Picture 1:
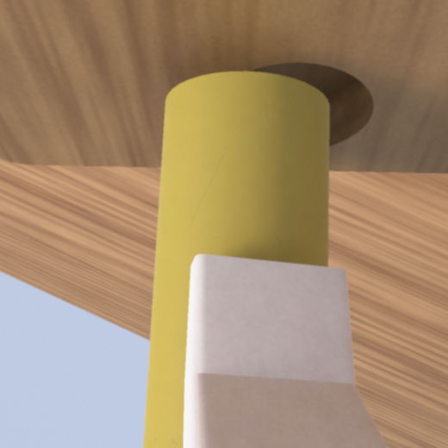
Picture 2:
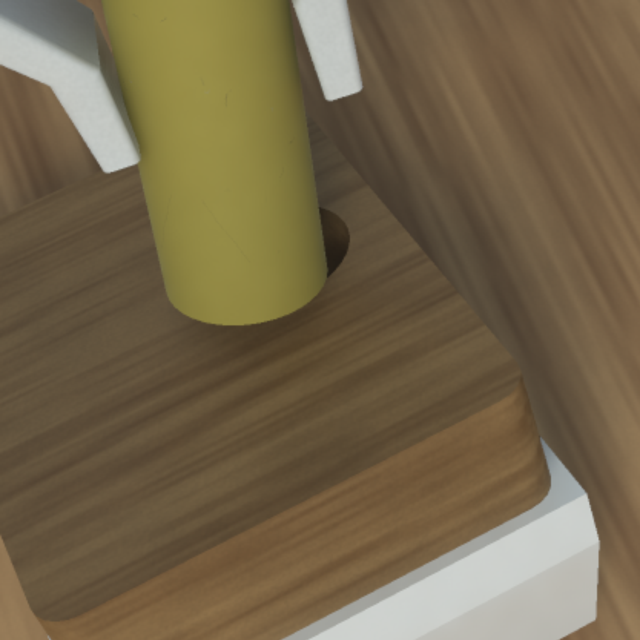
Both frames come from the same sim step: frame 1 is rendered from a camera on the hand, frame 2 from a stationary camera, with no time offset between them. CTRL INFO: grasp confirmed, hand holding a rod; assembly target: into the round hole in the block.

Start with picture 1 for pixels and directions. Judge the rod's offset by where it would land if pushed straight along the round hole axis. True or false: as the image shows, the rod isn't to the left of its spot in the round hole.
False
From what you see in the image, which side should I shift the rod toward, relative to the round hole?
The right
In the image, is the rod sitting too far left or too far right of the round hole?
Left
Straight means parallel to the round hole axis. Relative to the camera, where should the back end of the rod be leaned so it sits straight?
Toward the camera
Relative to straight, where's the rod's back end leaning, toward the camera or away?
It's leaning away from the camera.
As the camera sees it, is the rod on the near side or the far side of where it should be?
the near side
